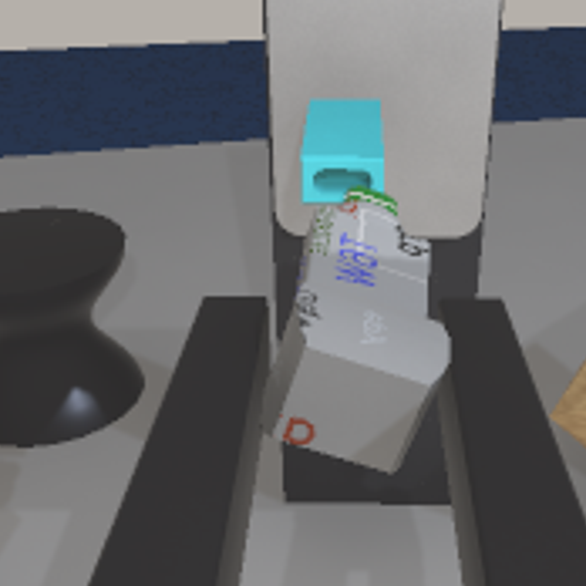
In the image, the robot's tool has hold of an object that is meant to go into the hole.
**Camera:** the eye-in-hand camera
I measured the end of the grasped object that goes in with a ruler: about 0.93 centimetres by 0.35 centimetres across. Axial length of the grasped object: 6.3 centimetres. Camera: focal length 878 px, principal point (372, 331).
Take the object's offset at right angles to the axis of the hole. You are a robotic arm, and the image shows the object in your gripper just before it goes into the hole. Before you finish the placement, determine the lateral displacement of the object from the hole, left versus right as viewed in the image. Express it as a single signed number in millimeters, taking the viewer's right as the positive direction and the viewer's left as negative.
+5 mm
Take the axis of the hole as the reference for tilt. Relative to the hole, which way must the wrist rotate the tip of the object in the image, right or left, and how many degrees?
Left, 3 degrees
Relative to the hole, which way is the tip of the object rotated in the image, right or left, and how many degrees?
Right, 3 degrees
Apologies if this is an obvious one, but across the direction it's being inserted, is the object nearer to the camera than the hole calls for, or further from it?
further
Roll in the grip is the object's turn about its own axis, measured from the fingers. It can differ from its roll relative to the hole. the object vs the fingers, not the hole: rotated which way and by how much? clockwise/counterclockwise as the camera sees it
clockwise, 18°
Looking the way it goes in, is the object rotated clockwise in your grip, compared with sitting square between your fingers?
Yes
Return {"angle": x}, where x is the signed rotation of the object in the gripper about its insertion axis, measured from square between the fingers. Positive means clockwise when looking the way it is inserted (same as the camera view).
{"angle": 18}
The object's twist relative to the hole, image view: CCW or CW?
CW
